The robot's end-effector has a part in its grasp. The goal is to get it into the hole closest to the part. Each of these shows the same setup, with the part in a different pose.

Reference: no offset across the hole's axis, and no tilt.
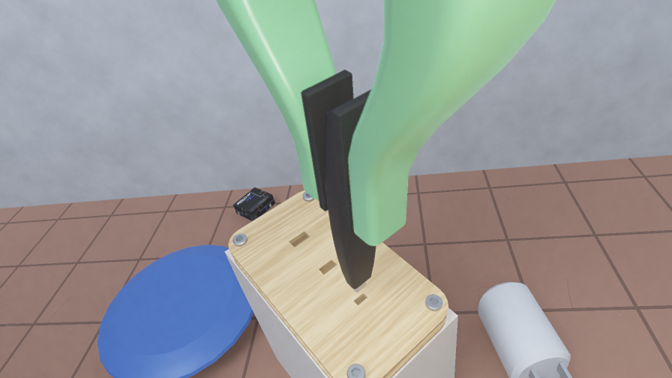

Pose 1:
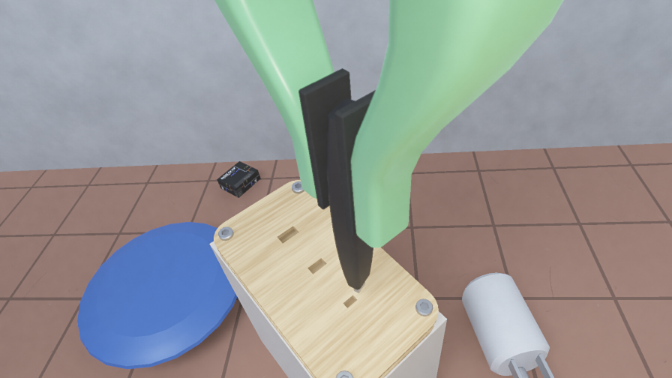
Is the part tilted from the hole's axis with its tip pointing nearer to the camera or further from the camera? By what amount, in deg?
nearer, 5°
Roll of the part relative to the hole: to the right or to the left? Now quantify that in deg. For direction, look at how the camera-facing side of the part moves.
right, 18°
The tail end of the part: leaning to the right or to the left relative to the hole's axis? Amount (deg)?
left, 3°
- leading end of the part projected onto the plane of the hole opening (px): [359, 294]
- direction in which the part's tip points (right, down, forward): [0.09, 0.71, 0.70]

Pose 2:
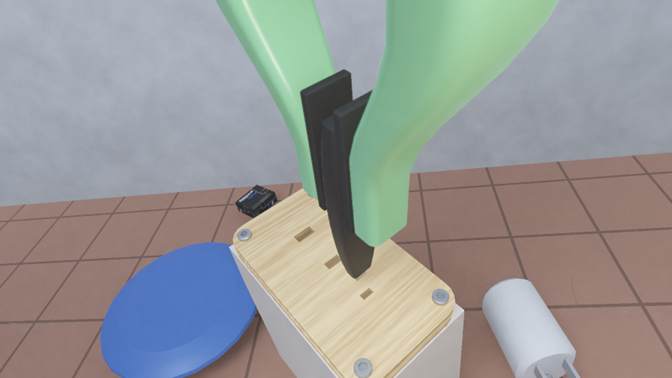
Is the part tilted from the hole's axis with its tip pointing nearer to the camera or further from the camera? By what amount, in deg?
further, 6°
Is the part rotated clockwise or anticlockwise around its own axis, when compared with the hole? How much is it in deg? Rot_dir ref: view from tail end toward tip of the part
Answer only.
0°
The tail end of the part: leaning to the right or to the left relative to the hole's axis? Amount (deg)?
left, 1°
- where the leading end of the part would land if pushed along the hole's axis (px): [360, 284]
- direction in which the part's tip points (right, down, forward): [0.10, 0.63, 0.77]
